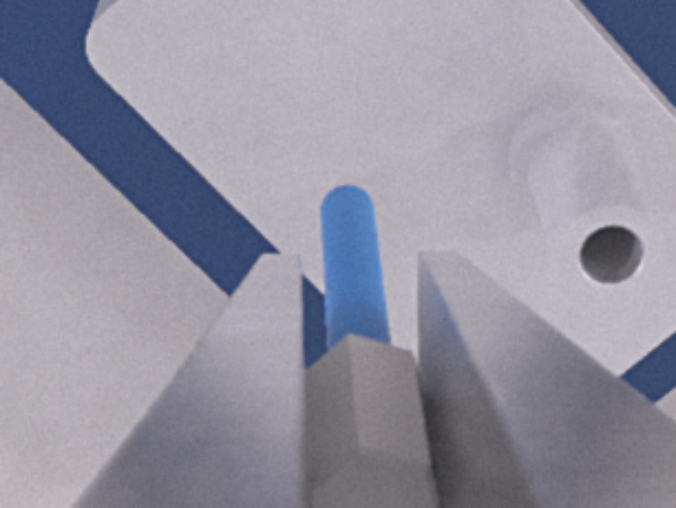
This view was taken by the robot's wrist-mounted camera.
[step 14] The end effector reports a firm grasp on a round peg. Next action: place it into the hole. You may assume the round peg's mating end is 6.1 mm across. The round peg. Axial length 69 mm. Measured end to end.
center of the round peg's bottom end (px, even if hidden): (347, 208)
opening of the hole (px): (611, 256)
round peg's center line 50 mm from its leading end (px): (365, 407)
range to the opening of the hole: 23.0 cm
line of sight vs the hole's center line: 24°
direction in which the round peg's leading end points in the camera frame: [-0.02, -0.41, 0.91]
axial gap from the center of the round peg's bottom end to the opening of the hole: 9.1 mm
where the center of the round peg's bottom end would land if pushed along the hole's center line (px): (344, 180)
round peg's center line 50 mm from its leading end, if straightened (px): (364, 410)
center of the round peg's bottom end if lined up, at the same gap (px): (623, 286)

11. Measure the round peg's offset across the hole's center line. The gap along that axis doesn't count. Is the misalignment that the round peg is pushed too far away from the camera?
No

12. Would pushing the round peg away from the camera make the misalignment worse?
No

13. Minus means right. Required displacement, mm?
-28.1 mm

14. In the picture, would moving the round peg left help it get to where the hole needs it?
No

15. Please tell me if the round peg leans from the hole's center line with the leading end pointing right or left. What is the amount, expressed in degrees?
0°

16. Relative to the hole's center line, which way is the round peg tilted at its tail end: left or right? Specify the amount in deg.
0°
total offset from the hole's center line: 33.2 mm
